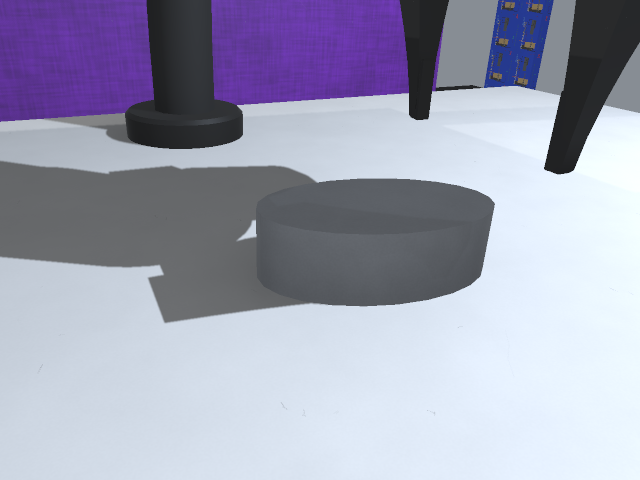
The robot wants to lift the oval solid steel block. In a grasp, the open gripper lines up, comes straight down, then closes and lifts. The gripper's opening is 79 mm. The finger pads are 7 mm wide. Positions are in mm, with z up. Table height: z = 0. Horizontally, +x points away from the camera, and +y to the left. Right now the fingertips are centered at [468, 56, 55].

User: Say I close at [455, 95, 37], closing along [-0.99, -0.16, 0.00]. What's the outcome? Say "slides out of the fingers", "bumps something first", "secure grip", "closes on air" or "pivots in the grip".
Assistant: closes on air
